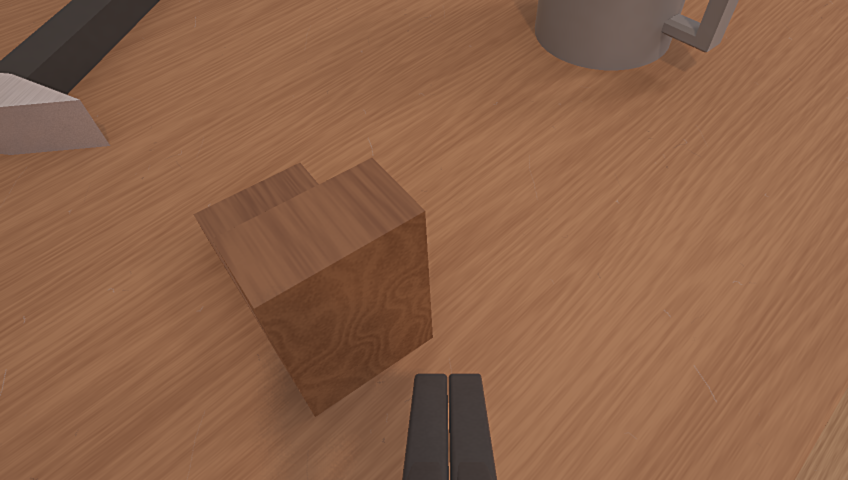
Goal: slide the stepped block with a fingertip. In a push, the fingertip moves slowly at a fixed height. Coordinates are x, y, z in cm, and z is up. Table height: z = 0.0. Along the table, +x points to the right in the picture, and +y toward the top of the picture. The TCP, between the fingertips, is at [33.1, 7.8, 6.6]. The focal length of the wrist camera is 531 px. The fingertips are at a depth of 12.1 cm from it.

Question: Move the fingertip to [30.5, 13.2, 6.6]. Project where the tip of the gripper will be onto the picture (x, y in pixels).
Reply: [355, 216]

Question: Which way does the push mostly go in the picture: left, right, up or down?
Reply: up

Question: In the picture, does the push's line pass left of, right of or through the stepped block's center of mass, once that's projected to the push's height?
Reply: Right of it

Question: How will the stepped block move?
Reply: It slides, and turns counterclockwise by about 10° (seen from above).
